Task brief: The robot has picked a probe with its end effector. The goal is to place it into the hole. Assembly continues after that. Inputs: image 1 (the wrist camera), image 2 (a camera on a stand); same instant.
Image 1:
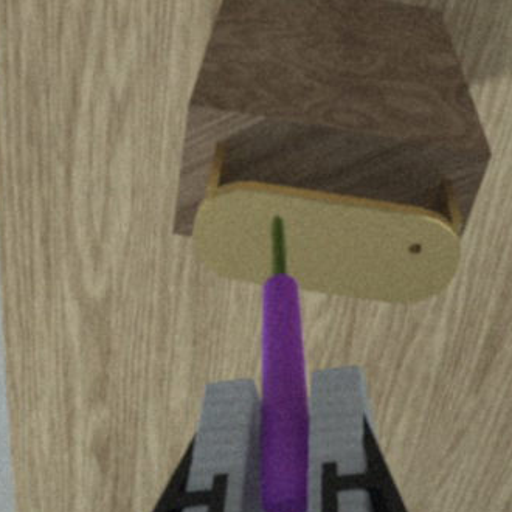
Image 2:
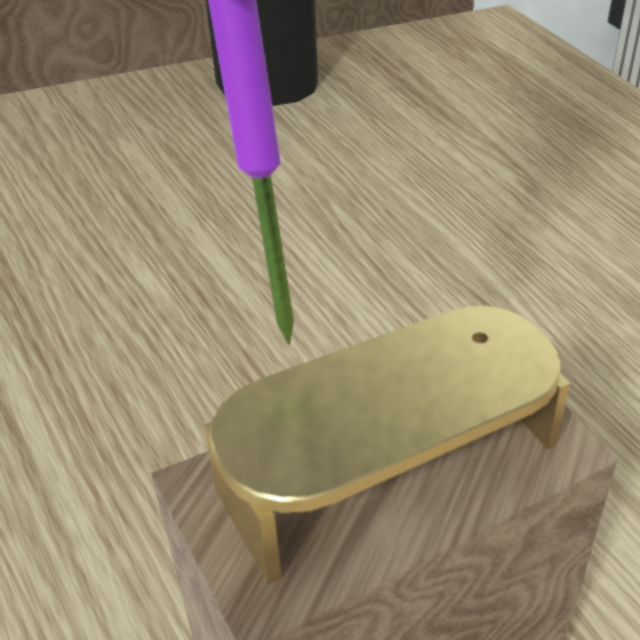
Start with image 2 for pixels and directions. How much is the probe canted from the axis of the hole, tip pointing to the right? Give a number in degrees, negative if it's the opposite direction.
6
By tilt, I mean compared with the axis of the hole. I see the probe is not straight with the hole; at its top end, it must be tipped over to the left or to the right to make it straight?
It must be tipped to the right.
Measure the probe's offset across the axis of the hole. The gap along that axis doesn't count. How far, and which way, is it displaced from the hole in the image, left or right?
42.9 mm left
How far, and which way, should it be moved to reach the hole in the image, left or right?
42.9 mm right
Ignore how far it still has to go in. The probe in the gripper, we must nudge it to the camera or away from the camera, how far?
Away from the camera, 12.1 mm.
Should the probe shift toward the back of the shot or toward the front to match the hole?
Toward the back
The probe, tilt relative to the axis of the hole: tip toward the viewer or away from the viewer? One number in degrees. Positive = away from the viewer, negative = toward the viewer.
-14
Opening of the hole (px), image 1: [414, 248]
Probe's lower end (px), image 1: [277, 215]
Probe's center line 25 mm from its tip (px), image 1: [278, 258]
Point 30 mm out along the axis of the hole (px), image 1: [427, 326]
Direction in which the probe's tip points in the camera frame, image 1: [-0.08, -0.23, 0.97]
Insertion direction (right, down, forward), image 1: [0.00, -0.48, 0.88]
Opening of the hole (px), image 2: [480, 337]
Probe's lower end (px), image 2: [289, 344]
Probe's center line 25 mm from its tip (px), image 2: [271, 236]
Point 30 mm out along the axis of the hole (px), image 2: [491, 236]
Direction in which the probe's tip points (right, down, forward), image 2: [0.01, 0.88, 0.47]
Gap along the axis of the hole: 8.0 mm
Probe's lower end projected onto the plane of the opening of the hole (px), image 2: [291, 370]
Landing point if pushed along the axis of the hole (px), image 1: [278, 197]
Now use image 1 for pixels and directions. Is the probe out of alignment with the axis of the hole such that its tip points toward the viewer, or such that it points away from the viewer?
Away
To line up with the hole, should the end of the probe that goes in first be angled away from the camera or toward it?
toward
